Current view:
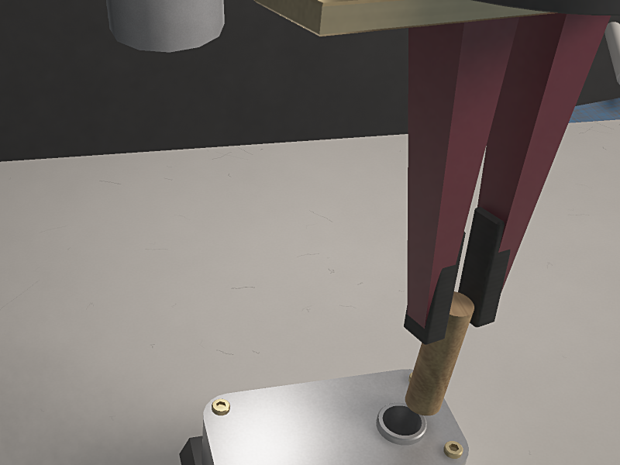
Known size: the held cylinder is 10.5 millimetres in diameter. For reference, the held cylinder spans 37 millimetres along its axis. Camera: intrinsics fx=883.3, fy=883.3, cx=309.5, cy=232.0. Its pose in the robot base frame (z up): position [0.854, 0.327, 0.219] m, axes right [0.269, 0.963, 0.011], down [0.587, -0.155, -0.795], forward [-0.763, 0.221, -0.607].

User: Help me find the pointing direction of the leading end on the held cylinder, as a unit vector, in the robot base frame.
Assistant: [0.00, -0.15, -0.99]

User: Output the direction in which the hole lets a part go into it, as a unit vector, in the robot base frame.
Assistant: [0.00, -0.08, -1.00]

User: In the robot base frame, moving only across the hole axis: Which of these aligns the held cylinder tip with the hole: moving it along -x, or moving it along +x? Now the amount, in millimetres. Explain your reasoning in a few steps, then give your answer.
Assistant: Move right ≈ -4.5 mm, along [0.51, 0.86, -0.07]
Move farther from the camera ≈ -6.1 mm, along [-0.86, 0.51, -0.04]
x: -4.5 × 0.51 + -6.1 × -0.86 = 3.0 mm
Answer: +x, 3.0 mm

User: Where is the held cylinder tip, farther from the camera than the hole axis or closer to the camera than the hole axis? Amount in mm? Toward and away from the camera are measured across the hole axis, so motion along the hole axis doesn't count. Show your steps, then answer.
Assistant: Leading end at [422, 402], hole at [402, 420]
Gap along the axis ≈ 3.0 mm
Pushed straight in, it lands at [421, 409]
Its miss has a component of 15.5 px farther from the camera
Scale that way ≈ 2.54 px/mm
Offset = 15.5 / 2.54 = 6.1 mm
Answer: farther, 6.1 mm

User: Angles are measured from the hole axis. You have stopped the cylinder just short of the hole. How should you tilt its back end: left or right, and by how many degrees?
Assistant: Left, 3°

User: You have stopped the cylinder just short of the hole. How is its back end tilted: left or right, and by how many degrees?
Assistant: Right, 3°

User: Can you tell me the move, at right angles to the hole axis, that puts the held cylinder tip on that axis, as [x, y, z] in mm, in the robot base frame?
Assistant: [2.9, -7.0, 0.6]

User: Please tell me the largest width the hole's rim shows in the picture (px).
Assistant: 40 px

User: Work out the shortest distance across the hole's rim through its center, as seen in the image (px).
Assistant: 29 px

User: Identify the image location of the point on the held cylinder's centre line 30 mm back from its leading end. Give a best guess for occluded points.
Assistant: [448, 324]

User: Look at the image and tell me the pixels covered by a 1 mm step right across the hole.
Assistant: 3.5

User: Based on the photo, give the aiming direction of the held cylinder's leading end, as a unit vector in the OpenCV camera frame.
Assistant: [-0.15, 0.81, 0.57]

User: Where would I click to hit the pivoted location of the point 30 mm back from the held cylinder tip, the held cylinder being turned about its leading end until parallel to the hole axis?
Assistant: [441, 324]

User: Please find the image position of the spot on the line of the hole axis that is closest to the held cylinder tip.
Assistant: [403, 413]

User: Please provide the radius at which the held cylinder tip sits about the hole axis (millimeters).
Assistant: 7.6 mm
